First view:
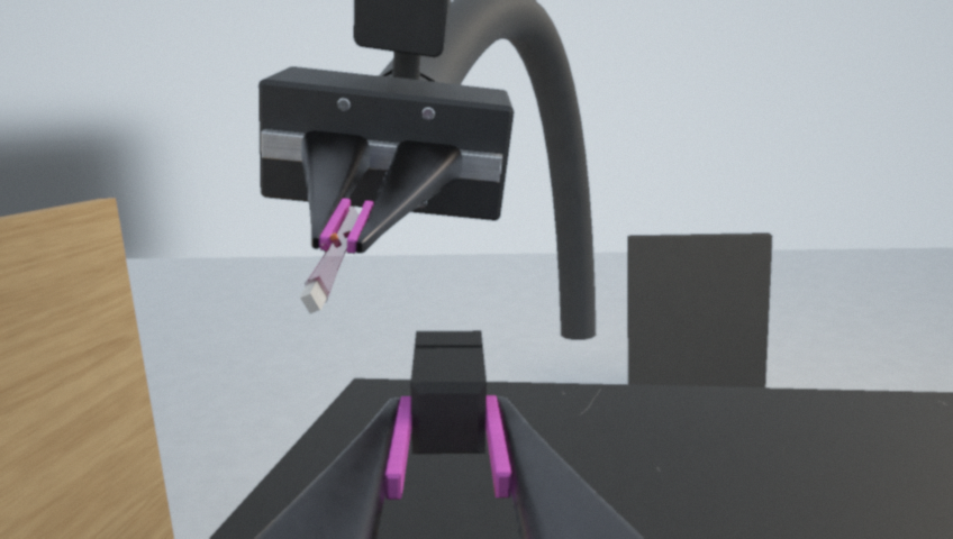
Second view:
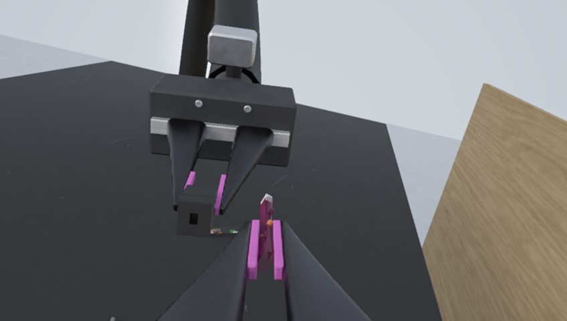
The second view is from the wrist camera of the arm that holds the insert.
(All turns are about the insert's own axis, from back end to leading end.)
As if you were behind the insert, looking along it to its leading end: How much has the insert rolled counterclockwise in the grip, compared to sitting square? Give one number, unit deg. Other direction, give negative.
-30
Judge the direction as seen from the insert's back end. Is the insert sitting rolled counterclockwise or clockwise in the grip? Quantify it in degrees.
Clockwise, 30°
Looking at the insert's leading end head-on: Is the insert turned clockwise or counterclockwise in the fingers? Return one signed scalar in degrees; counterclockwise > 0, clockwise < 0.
30
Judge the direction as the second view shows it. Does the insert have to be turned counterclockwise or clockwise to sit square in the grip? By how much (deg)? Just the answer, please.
Counterclockwise, 30°
